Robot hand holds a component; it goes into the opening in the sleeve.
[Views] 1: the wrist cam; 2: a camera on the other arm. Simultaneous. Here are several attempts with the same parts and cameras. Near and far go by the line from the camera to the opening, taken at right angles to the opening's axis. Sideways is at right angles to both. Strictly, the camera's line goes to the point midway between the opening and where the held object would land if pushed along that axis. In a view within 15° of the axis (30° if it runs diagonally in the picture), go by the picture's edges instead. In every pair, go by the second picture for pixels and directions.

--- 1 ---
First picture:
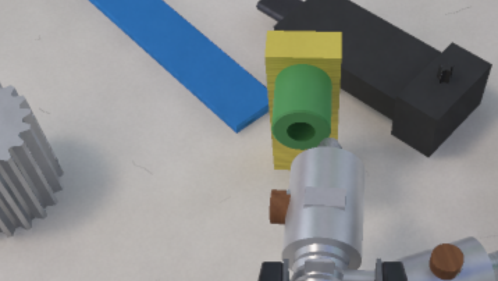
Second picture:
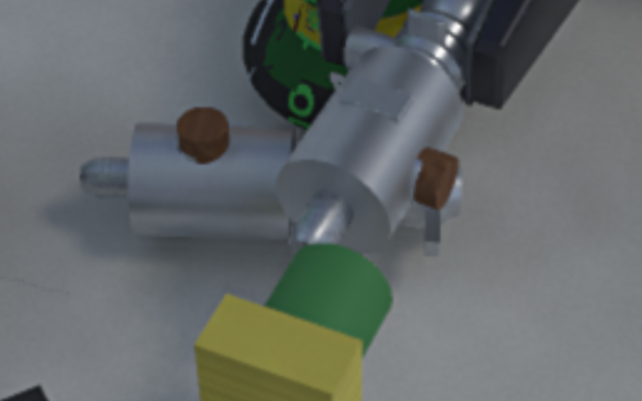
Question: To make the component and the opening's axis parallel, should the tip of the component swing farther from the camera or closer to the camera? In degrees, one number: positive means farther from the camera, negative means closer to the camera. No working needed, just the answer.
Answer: -2

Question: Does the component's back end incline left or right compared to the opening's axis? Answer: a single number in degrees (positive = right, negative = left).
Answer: 2
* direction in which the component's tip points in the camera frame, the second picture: [-0.43, 0.72, -0.54]

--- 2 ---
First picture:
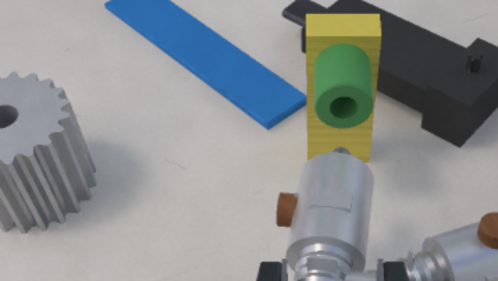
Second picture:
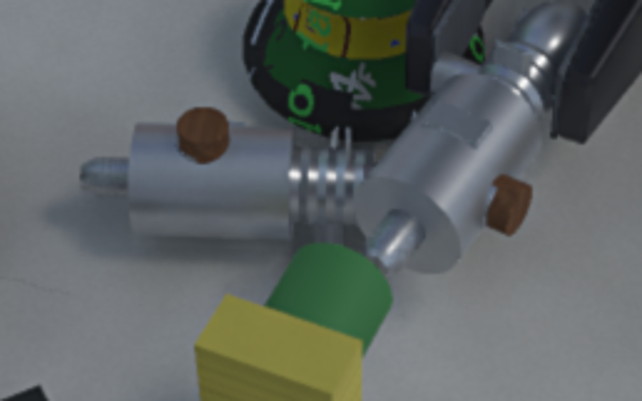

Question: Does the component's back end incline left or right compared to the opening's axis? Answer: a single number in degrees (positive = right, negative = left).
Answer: 7
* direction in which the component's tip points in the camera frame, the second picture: [-0.51, 0.68, -0.53]

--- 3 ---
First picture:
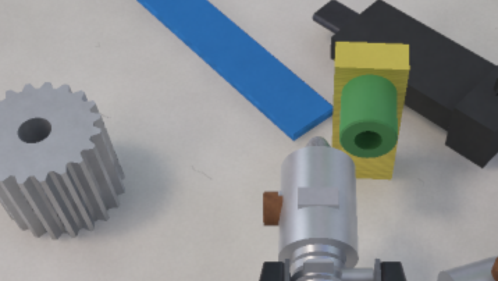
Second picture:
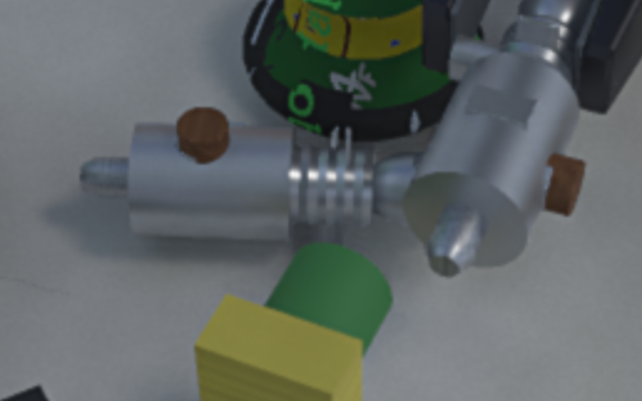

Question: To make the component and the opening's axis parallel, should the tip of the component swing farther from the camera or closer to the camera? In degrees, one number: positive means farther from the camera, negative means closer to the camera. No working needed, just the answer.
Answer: 1

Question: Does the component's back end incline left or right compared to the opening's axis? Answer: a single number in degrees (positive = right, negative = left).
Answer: -3
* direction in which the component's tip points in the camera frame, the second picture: [-0.35, 0.74, -0.58]

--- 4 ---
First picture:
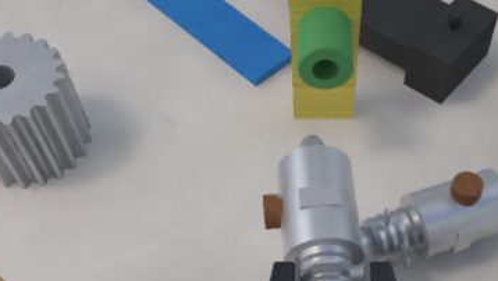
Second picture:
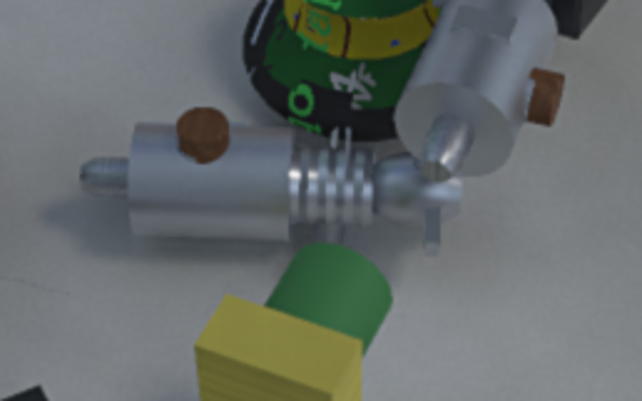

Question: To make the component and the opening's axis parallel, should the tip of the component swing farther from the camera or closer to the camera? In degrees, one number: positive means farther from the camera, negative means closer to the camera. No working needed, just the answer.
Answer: 3

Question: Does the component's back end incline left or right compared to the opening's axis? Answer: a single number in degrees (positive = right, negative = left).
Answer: -4
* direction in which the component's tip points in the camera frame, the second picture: [-0.32, 0.74, -0.60]
